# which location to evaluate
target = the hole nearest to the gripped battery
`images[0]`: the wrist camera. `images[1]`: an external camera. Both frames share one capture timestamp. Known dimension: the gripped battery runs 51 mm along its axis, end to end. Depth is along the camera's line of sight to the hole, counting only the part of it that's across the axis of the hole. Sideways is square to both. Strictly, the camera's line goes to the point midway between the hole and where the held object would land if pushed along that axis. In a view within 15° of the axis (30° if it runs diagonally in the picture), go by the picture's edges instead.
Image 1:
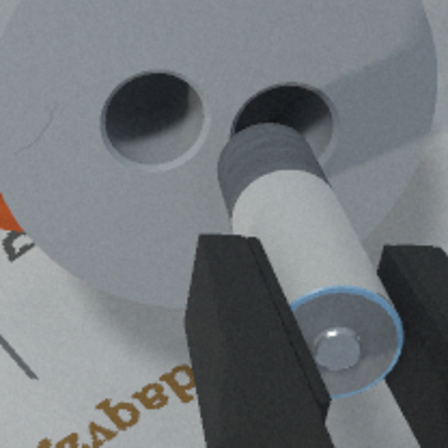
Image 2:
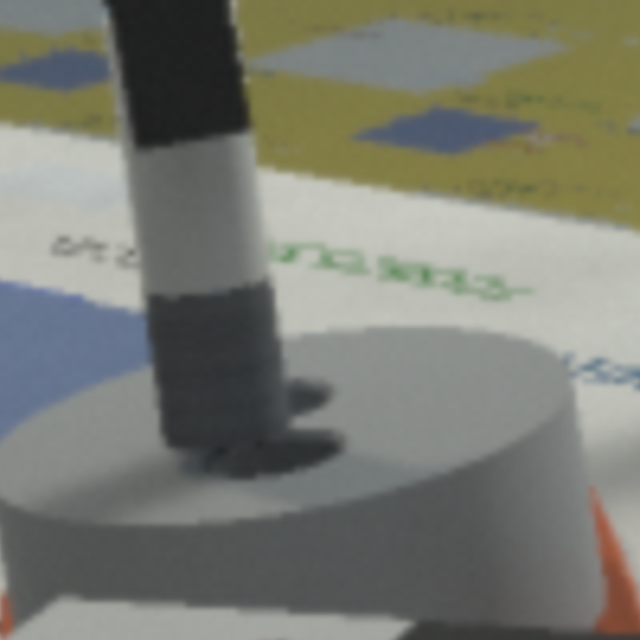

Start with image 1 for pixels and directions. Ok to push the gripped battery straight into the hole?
Not yet. Tilt the gripped battery's rear end 2 degrees right and 4 degrees to the far side, pivoting on its leading end. Move the gripped battery 5 mm right and 2 mm to the near side. Then slide it straight in.
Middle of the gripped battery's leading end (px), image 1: (264, 167)
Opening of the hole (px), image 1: (284, 134)
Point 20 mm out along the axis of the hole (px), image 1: (320, 193)
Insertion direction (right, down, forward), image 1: [-0.01, -0.46, 0.89]
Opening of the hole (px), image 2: (274, 453)
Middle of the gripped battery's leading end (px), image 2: (228, 437)
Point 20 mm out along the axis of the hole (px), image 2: (246, 284)
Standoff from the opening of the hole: 2 mm
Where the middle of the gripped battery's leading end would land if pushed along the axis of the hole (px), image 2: (231, 454)
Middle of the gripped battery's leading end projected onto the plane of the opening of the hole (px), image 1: (261, 161)

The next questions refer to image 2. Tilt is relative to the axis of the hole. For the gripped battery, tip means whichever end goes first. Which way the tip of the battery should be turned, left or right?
It should be turned to the right.
